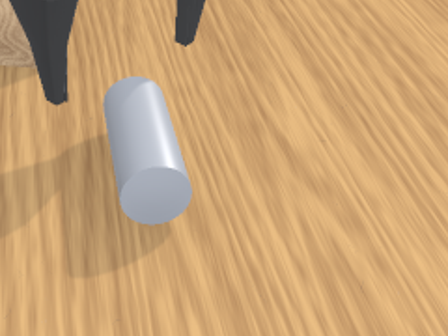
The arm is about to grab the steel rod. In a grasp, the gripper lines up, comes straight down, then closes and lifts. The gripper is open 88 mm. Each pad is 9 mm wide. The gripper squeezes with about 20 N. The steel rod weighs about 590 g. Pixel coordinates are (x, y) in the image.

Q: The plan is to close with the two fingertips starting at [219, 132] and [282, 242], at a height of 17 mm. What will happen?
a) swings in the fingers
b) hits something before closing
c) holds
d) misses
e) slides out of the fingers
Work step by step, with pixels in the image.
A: Way in: clear.
Between the pads: nothing. They close 20 mm to the side of it.
Answer: d
